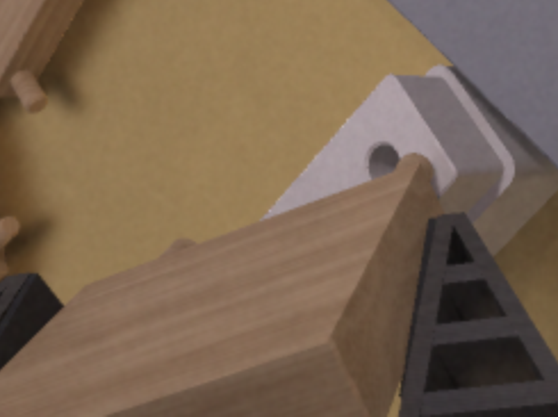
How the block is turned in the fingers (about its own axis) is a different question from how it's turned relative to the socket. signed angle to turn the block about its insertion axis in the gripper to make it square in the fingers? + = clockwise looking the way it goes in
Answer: +11°

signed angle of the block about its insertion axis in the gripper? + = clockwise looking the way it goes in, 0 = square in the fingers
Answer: -11°

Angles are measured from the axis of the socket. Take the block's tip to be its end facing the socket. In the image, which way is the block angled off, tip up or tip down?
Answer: Tip up

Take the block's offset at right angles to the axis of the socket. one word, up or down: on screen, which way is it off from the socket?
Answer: up

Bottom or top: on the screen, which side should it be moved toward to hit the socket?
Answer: bottom

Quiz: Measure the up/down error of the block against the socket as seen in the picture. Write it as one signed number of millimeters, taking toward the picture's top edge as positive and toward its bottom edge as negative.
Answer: +6.5 mm

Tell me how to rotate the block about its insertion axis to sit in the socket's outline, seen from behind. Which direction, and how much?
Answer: Counterclockwise, 26 degrees

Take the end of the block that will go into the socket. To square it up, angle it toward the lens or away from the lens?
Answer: Toward the lens

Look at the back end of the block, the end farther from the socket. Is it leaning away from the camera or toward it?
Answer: Toward it

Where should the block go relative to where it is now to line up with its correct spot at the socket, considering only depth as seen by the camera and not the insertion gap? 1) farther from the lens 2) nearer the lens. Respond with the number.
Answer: 1

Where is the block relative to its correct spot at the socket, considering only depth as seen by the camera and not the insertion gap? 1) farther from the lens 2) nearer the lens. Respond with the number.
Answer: 2

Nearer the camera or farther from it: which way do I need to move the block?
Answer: Farther from it.
